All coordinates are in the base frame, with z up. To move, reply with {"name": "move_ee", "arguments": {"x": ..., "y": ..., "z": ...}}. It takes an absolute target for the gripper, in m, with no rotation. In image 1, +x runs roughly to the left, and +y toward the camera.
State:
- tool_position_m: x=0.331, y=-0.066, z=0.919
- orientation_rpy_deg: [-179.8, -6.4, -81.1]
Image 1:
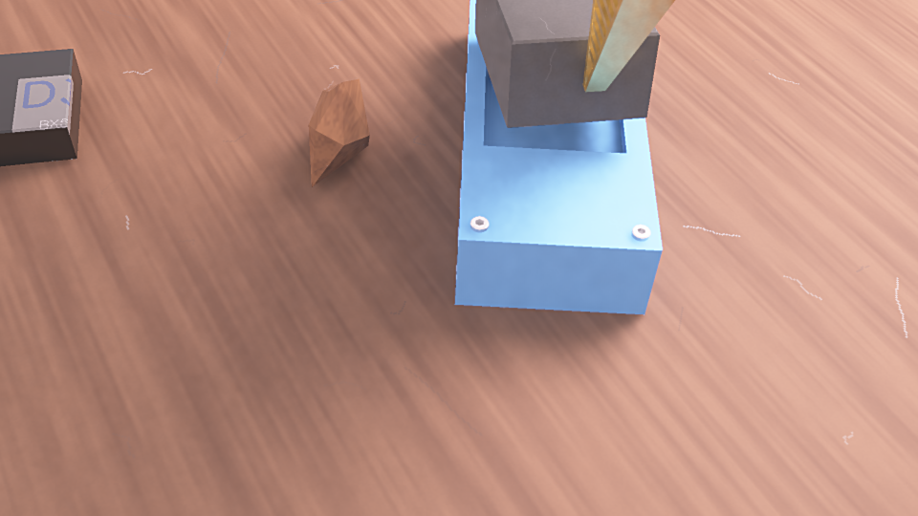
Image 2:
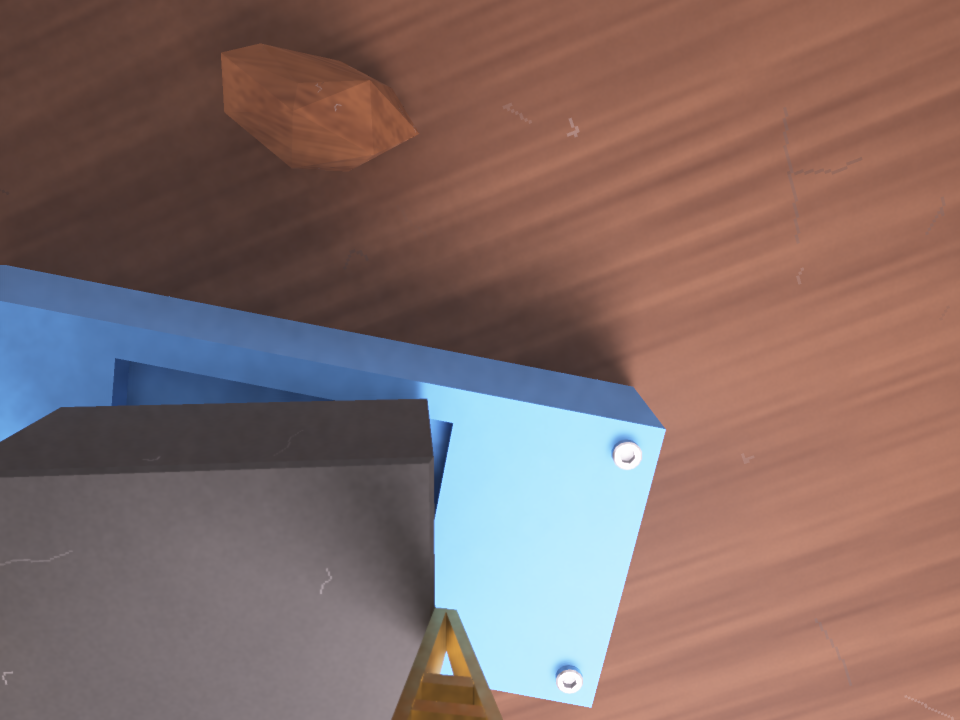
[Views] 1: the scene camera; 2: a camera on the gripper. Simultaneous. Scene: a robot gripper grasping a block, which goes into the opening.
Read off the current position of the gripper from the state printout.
x=0.331, y=-0.066, z=0.919

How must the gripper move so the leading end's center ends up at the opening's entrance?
{"name": "move_ee", "arguments": {"x": 0.331, "y": -0.066, "z": 0.913}}

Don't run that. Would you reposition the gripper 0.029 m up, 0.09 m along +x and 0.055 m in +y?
{"name": "move_ee", "arguments": {"x": 0.421, "y": -0.011, "z": 0.948}}
